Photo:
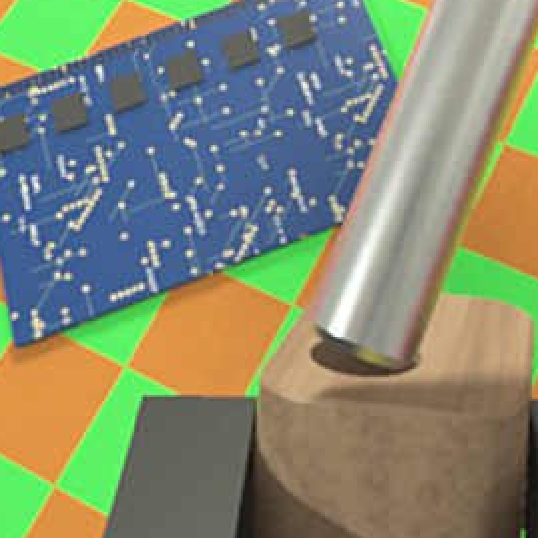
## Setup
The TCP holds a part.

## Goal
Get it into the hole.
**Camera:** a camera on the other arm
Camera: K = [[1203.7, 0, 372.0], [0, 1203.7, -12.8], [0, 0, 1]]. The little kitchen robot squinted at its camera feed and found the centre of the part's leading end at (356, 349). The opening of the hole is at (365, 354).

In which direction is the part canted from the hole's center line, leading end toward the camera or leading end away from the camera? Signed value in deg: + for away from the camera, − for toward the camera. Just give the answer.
-13.3
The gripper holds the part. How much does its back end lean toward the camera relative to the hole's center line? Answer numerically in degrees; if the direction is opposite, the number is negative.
-13.3
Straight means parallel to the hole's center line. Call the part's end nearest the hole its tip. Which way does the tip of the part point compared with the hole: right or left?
Left
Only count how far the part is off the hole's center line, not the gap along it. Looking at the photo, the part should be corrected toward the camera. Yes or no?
No
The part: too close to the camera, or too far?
Too close
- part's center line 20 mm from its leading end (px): (429, 161)
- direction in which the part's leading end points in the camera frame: [-0.37, 0.92, -0.16]
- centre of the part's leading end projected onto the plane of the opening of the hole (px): (353, 406)
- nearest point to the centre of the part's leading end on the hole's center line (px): (368, 304)
